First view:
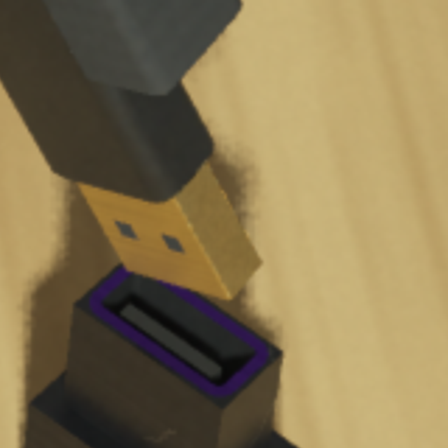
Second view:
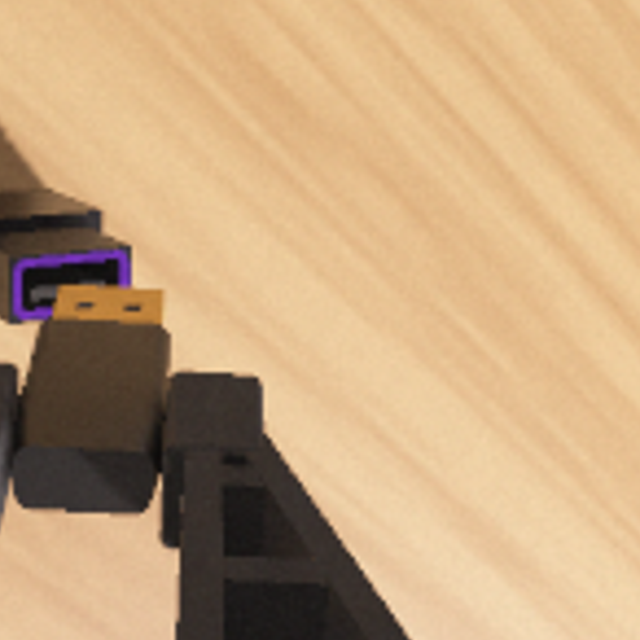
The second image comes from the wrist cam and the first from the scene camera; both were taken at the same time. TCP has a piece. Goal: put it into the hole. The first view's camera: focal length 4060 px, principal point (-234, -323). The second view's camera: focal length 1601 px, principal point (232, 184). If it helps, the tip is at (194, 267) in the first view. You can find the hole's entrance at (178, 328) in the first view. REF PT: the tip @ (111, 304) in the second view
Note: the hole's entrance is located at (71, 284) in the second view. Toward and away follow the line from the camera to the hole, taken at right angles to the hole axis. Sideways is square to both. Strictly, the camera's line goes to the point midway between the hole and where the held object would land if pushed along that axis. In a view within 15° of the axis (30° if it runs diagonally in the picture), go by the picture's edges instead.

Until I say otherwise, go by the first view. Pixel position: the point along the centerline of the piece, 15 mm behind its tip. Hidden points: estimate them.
(119, 133)
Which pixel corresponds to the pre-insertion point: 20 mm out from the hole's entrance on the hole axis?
(200, 167)
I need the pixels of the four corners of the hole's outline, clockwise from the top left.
(97, 303), (137, 267), (259, 352), (219, 389)
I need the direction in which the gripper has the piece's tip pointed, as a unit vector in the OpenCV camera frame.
[0.44, 0.77, 0.46]
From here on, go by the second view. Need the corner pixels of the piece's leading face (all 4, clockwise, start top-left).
(59, 283), (164, 288), (163, 324), (58, 319)
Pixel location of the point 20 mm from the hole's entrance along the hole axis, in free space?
(144, 322)
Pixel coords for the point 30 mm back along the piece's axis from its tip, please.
(91, 431)
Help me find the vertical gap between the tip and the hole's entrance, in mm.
9 mm
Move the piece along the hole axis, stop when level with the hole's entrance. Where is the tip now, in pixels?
(80, 287)
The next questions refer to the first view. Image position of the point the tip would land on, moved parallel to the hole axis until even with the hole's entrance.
(184, 338)
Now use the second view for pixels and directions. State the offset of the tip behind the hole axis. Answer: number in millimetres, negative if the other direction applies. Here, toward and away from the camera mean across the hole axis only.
+1
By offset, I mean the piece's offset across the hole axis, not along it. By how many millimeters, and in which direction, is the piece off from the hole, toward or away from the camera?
1 mm away from the camera
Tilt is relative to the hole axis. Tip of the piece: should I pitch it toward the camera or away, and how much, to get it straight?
Toward, 19°
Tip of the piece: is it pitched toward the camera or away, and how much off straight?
Away, 19°
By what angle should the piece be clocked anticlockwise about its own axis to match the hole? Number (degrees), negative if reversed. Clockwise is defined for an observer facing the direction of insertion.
0
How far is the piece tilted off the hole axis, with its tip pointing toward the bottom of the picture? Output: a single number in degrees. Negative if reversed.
-23
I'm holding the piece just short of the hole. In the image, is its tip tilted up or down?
Up
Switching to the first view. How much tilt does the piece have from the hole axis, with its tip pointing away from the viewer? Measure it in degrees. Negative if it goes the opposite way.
-6
